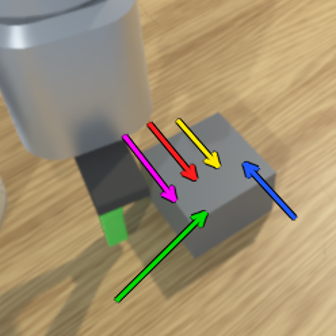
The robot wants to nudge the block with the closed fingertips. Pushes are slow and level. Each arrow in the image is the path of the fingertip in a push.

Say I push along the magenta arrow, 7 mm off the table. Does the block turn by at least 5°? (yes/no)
yes
